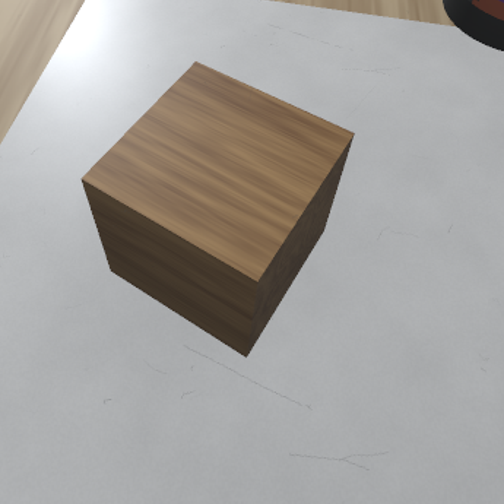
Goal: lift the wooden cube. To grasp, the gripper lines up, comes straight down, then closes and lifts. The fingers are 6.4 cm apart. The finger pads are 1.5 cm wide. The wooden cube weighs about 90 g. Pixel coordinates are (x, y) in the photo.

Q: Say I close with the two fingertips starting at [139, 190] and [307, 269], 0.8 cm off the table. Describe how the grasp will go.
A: It's held firmly, and lifts cleanly.
